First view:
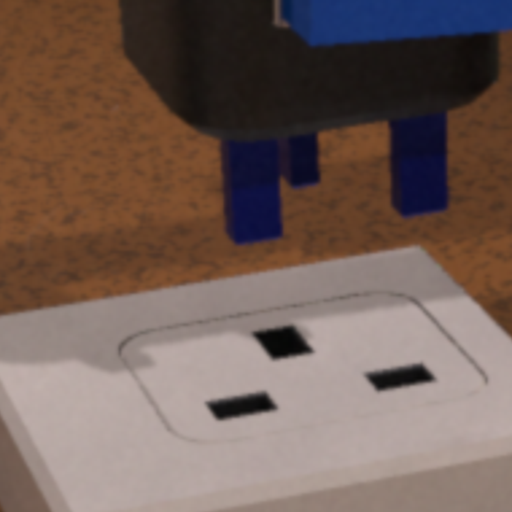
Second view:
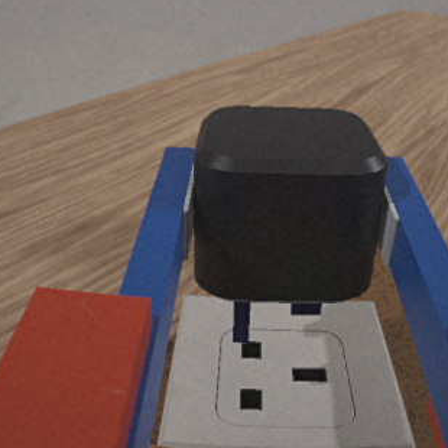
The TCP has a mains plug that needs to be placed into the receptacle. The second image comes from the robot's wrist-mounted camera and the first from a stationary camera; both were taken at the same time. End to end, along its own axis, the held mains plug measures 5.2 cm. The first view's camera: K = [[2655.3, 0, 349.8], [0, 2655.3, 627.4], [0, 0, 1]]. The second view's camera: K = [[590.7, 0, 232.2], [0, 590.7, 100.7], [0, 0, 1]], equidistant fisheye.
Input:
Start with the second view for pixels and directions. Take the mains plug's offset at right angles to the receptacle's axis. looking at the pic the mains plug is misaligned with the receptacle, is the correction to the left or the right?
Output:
to the right

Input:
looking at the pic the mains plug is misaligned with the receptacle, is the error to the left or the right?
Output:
to the left

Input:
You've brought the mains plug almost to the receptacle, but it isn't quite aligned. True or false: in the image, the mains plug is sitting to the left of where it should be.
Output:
True

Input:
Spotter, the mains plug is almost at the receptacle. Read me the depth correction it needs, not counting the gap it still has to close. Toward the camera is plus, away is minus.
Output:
-2.4 mm
